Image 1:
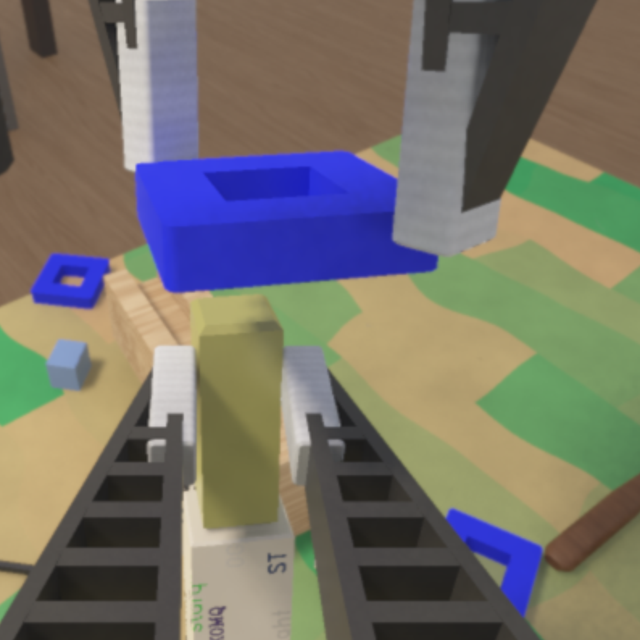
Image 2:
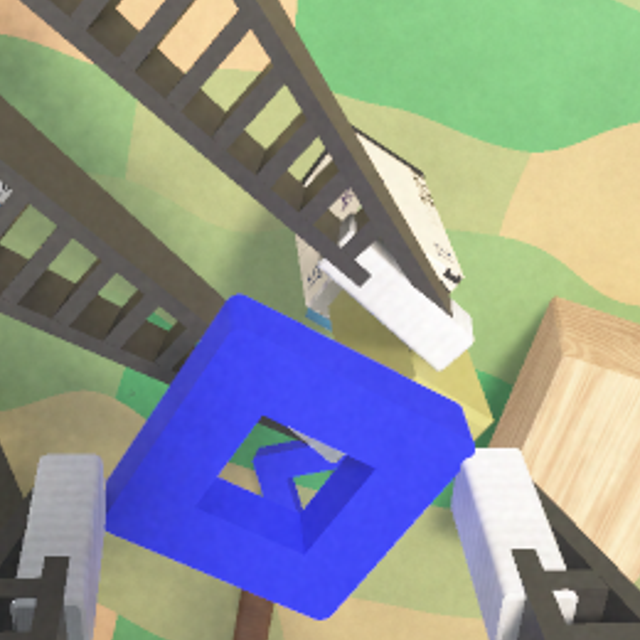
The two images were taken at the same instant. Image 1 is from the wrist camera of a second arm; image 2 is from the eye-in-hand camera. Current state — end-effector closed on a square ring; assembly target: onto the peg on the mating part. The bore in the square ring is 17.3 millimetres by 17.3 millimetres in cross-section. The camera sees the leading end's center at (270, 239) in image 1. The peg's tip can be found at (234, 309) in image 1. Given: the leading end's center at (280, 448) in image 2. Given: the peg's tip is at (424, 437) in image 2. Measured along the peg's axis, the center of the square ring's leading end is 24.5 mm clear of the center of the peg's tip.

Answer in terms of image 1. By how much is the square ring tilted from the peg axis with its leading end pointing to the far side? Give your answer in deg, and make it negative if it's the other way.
0
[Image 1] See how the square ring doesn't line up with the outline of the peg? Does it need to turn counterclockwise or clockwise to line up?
clockwise
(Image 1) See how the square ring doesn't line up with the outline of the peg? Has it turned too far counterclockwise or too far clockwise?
counterclockwise
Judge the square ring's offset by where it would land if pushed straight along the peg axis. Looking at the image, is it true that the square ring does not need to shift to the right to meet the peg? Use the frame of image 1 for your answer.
Yes
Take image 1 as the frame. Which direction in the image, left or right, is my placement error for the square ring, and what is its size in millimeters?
Right, 6.0 mm
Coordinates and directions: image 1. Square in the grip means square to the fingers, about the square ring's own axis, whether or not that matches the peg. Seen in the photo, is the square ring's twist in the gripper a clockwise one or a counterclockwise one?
It's a clockwise twist.
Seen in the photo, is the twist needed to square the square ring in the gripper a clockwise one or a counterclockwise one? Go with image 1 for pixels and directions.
It's a counterclockwise twist.
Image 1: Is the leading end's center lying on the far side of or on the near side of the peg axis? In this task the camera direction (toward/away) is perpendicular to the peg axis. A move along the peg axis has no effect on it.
Near side
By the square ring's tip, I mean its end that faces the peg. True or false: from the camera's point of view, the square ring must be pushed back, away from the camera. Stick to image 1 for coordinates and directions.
True
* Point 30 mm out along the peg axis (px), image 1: (234, 159)
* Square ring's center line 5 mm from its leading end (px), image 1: (271, 207)
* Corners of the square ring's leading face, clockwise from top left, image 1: (136, 214), (343, 200), (442, 272), (166, 295)
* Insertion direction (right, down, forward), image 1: [0.02, 0.92, 0.40]
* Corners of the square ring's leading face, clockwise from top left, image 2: (233, 288), (468, 407), (319, 580), (101, 486)
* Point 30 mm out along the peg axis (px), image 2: (458, 562)
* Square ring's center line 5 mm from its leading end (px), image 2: (282, 470)
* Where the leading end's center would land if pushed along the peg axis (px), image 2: (271, 353)
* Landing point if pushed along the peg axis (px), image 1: (267, 382)
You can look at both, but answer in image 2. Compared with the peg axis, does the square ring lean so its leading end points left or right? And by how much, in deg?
0 degrees
